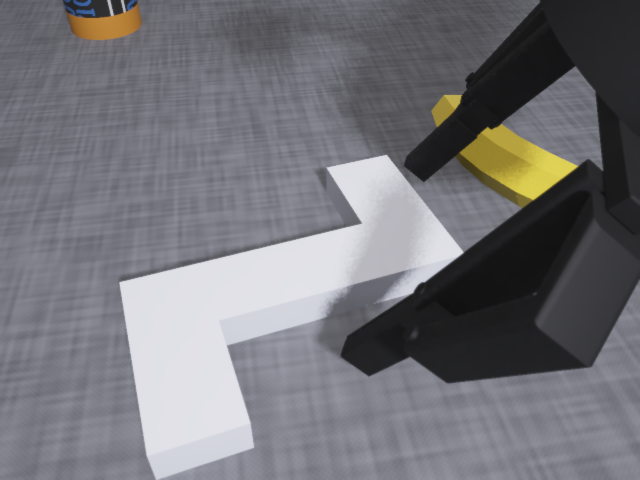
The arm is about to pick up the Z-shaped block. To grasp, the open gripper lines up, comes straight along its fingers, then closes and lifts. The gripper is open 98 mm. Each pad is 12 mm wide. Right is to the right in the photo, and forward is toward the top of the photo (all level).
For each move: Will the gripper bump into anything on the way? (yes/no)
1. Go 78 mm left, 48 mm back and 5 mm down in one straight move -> yes
